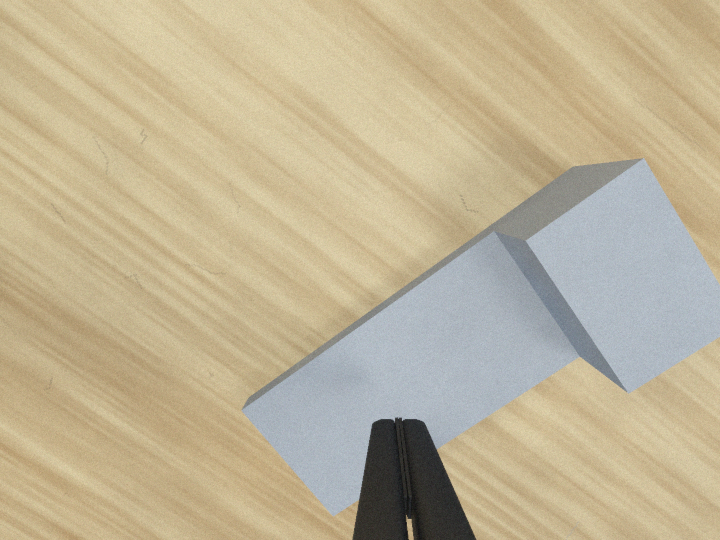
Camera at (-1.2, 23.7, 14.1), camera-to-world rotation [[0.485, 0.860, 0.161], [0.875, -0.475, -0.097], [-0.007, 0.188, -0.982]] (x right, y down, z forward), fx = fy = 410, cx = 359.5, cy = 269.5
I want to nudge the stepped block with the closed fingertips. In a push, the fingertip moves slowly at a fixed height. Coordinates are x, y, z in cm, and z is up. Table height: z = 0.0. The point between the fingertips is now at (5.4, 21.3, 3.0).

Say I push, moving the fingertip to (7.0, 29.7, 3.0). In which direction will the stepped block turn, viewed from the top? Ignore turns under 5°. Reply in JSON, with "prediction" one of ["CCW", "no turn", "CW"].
{"prediction": "CCW"}

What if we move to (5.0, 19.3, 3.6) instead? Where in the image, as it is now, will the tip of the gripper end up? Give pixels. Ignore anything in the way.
(331, 459)

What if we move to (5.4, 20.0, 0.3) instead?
(360, 401)

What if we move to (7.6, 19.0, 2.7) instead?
(368, 509)

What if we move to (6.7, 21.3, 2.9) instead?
(418, 460)

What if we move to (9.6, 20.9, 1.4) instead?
(439, 501)
